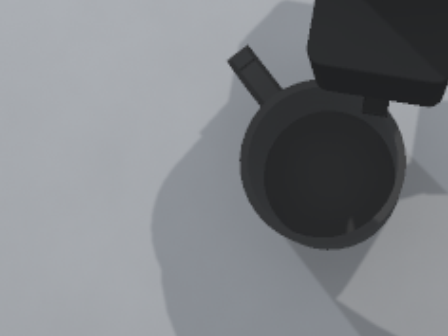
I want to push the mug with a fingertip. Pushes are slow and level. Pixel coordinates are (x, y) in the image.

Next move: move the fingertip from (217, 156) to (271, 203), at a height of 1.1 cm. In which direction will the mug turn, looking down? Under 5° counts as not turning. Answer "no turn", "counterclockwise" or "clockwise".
counterclockwise
